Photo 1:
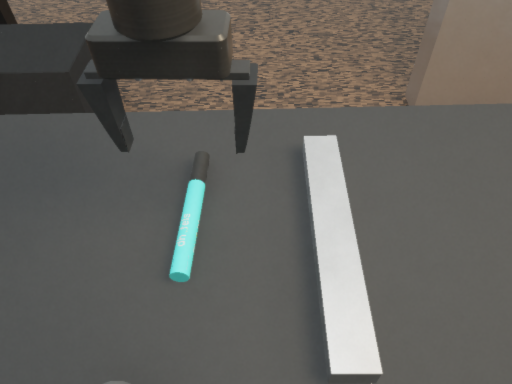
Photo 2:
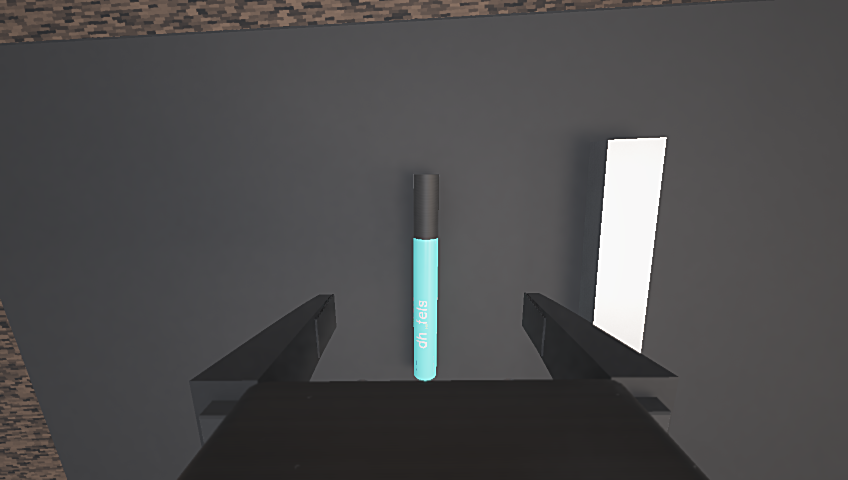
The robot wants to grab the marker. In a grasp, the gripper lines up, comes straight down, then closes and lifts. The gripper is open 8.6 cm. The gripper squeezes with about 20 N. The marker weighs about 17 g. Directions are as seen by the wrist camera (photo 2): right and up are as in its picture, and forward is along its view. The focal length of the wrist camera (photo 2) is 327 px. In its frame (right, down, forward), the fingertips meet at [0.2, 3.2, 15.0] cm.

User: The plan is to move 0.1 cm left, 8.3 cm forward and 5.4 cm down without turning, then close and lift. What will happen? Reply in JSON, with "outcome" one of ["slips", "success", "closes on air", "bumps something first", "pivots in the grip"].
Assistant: {"outcome": "success"}
